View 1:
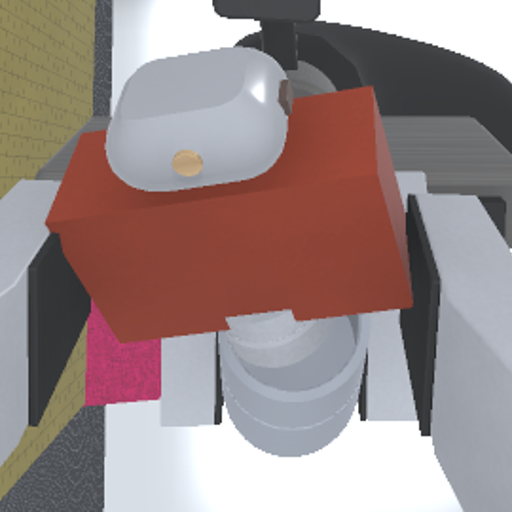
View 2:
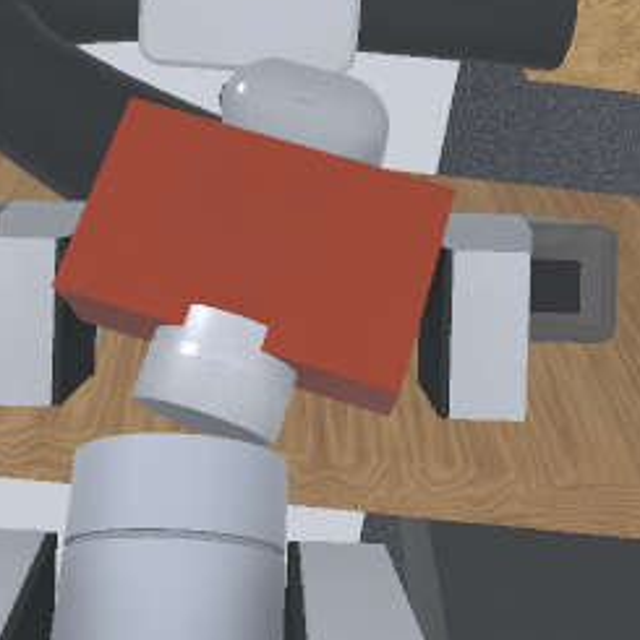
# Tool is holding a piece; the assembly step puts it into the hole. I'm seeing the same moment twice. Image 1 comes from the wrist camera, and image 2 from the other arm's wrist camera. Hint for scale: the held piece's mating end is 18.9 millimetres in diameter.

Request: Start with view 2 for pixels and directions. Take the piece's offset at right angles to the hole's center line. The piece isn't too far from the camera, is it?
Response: Yes, it is.
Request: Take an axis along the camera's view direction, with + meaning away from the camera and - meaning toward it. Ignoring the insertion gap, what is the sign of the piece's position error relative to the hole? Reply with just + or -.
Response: +
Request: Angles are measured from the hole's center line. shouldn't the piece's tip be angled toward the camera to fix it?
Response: yes
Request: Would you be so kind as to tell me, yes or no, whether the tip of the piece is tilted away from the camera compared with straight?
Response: Yes
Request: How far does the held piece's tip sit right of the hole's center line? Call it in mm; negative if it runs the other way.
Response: 2.1
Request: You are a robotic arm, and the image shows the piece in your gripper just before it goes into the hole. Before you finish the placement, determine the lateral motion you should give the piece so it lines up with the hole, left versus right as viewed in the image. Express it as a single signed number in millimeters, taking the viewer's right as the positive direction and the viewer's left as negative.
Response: -2.1 mm
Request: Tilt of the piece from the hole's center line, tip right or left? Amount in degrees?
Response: 15 degrees left
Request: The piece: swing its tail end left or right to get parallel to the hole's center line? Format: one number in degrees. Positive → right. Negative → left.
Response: -15
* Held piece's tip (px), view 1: [282, 311]
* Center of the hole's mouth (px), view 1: [294, 318]
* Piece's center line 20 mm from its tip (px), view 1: [248, 230]
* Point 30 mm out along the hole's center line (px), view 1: [299, 216]
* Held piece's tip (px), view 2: [202, 422]
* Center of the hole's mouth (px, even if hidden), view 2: [182, 462]
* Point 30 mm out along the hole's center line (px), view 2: [199, 239]
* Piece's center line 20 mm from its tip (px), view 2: [253, 275]
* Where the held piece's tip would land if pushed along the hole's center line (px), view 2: [199, 466]
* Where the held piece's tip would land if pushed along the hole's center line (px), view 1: [282, 327]
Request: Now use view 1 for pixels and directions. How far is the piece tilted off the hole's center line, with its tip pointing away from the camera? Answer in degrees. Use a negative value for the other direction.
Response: -7
